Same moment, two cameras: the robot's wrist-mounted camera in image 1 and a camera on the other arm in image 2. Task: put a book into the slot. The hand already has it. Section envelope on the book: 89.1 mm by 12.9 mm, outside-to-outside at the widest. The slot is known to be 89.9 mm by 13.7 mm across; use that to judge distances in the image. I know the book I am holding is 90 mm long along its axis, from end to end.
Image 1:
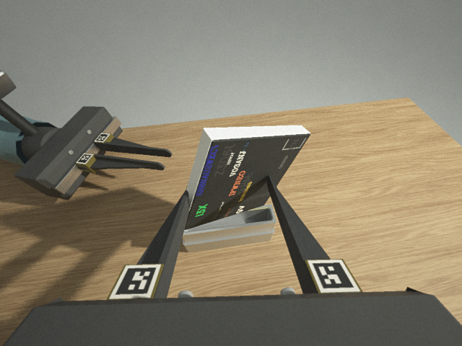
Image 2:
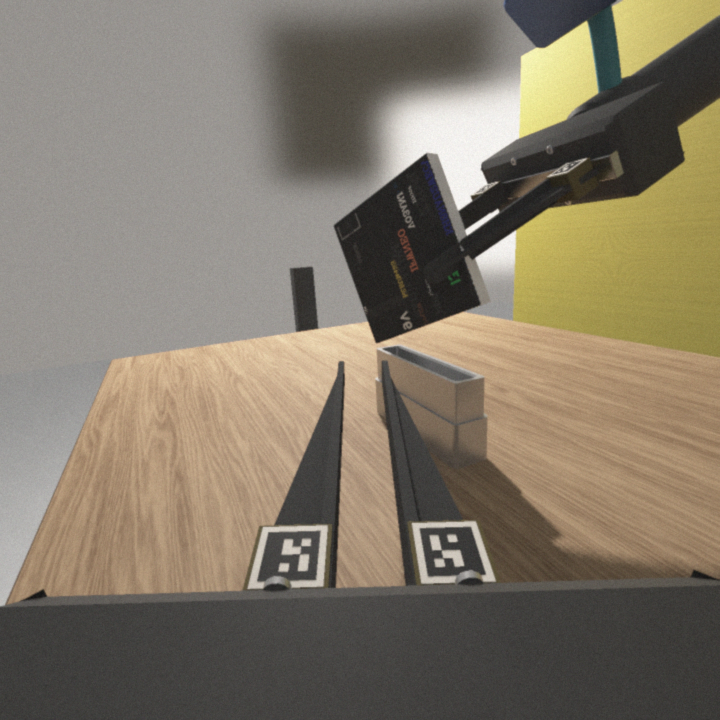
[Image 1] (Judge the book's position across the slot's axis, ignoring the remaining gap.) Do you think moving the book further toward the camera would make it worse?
Yes
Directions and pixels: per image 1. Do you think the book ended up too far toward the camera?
Yes
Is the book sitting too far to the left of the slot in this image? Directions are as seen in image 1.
Yes
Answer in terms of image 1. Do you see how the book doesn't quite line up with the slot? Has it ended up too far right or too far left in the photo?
It's ended up too far left.
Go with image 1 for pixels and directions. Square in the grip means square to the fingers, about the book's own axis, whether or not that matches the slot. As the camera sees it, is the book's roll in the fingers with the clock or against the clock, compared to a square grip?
against the clock
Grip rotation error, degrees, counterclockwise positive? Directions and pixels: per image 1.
+30°
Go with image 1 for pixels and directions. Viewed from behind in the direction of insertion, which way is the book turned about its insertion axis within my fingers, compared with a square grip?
Anticlockwise
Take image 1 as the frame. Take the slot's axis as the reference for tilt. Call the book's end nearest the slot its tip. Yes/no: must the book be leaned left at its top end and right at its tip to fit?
yes
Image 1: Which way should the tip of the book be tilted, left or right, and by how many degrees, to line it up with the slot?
Right, 19 degrees
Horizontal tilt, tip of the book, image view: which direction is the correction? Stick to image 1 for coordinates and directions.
Right
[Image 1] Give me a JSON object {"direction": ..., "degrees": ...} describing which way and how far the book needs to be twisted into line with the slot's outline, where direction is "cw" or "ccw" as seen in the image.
{"direction": "cw", "degrees": 21}
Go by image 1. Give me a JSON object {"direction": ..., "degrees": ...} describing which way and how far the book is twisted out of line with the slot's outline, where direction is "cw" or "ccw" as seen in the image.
{"direction": "ccw", "degrees": 21}
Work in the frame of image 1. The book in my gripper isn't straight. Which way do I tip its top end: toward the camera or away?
Toward the camera.
